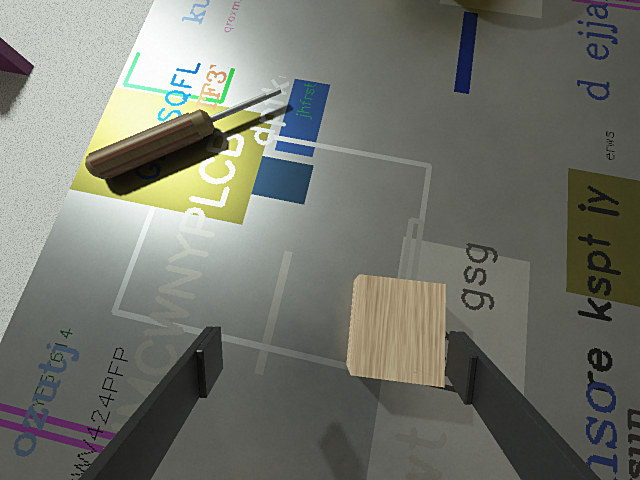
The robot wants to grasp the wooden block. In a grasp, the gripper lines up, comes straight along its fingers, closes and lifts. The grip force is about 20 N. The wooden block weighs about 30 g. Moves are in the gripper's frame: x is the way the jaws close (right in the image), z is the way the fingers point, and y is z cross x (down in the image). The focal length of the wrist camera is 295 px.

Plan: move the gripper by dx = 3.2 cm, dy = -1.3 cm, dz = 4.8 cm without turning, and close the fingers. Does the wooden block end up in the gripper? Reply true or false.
true

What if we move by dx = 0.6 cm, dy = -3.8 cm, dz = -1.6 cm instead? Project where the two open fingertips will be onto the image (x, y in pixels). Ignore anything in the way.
(216, 258) and (502, 262)

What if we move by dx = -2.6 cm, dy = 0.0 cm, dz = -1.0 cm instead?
(135, 361) and (378, 366)

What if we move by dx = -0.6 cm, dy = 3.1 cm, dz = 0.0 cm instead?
(210, 419) and (423, 425)

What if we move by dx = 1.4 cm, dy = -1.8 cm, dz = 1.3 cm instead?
(266, 289) and (473, 293)
